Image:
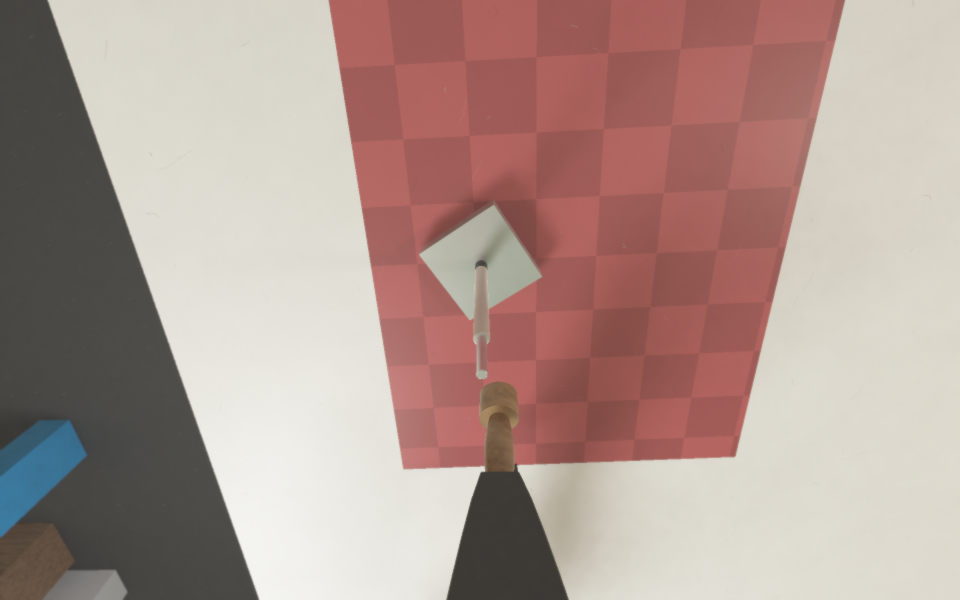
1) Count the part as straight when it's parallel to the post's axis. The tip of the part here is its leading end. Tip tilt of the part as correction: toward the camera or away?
As correction, the tip should be tilted 10.3° away from the camera.
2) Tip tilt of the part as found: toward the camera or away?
As found, the tip is tilted 10.3° toward the camera.
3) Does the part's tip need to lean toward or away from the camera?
It needs to lean away from the camera.
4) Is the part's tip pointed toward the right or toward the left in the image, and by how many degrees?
Toward the right, 1.8°
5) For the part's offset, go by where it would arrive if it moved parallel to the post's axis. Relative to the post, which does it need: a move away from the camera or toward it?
away
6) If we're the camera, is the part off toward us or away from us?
toward us
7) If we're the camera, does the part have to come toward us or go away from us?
away from us
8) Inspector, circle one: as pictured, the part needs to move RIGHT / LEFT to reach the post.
Left
